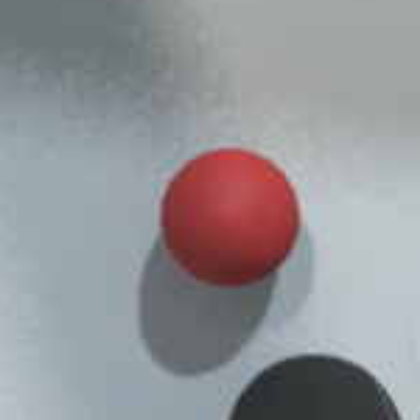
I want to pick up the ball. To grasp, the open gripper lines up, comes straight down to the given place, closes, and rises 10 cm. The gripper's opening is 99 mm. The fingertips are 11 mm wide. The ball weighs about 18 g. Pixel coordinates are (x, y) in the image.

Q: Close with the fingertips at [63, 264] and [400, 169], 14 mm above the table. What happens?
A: It's held firmly, and lifts cleanly.
